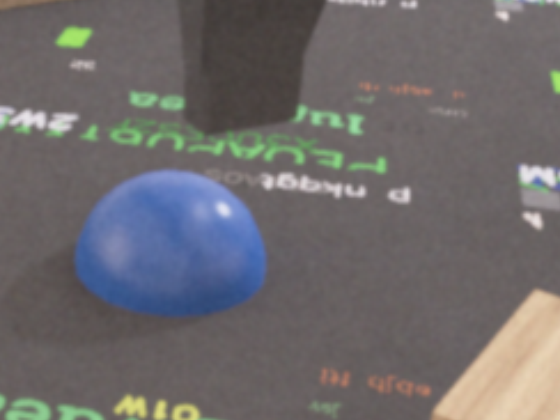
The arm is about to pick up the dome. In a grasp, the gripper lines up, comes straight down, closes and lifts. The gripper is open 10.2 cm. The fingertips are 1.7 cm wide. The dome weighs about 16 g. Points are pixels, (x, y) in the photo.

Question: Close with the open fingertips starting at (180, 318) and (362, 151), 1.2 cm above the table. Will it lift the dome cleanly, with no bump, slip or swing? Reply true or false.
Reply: false
